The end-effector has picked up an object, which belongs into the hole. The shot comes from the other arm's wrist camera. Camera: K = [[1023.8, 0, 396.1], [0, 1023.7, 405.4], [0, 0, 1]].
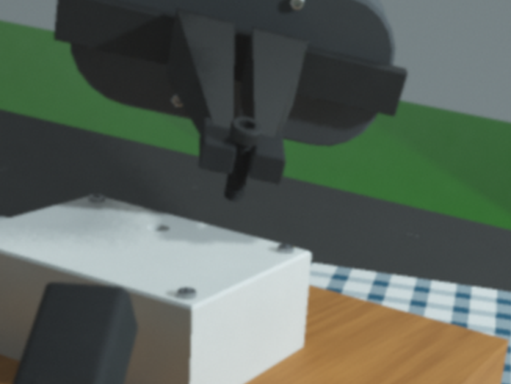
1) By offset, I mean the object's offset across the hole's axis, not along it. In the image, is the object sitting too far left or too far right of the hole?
Right
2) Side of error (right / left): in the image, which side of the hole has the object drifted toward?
Right
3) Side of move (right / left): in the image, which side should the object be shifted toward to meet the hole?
Left
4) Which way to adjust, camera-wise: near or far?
Near.
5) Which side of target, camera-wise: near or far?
Far.
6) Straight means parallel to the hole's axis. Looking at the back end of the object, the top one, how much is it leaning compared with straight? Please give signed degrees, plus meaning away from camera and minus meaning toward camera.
-20°
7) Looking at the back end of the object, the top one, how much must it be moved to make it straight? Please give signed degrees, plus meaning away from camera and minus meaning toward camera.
+20°
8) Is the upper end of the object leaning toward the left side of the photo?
No
